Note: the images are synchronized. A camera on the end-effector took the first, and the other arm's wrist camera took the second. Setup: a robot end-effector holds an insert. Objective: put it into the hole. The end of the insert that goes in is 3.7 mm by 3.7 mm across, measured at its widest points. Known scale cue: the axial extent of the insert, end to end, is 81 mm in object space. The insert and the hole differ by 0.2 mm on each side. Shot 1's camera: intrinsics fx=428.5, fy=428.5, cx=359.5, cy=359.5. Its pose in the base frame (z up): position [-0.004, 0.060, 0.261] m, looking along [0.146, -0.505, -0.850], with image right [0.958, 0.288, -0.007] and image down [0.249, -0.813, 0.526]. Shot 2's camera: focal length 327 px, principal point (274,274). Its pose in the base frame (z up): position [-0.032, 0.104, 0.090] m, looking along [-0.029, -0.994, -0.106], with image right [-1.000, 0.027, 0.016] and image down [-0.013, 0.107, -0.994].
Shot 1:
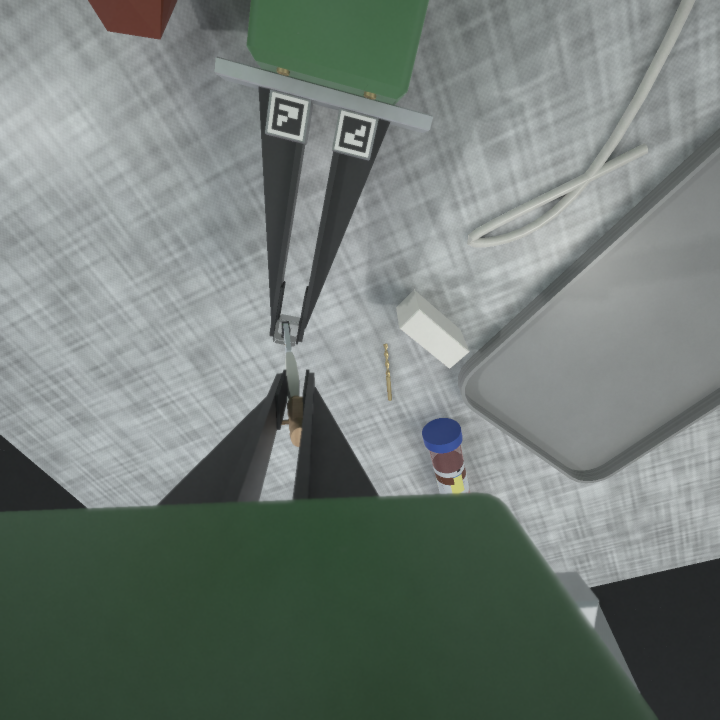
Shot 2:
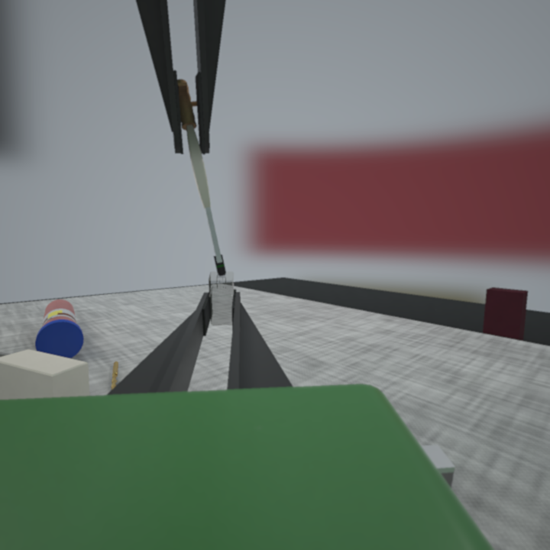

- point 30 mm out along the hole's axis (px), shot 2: (218,212)
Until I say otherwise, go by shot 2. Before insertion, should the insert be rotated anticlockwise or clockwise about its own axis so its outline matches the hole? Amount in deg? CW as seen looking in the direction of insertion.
Hard to tell from this view: probably between 36.0° clockwise and 3.0° clockwise. I'd look again from closer, or from another side.
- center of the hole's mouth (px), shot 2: (221,275)
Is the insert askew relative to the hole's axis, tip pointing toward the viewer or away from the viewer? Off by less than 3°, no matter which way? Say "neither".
toward
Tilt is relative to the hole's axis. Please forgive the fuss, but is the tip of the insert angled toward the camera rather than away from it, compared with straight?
Yes
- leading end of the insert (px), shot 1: (285,323)
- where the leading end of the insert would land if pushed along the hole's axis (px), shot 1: (285,322)
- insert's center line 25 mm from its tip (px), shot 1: (288,350)
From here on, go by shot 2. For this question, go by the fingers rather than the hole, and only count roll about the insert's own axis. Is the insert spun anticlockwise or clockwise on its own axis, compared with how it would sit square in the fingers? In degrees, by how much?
Unclear from this view: probably between 20.0° clockwise and 12.0° anticlockwise. I'd look again from closer, or from another side.
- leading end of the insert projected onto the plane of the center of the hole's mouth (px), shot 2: (222,280)
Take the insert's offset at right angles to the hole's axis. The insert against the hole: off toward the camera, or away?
toward the camera
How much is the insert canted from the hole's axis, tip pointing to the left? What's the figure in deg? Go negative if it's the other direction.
-9.8
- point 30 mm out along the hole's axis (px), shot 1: (279,349)
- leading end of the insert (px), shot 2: (222,275)
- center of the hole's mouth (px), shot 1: (285,334)
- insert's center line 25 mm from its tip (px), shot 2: (210,219)
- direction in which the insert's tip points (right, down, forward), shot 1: [-0.20, -0.54, 0.82]
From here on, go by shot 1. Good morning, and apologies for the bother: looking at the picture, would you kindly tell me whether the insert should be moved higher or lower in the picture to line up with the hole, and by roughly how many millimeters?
Lower, by 6 mm
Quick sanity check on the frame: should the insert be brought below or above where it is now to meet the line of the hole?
Below
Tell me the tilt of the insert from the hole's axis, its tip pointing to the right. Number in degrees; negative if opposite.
-7.5
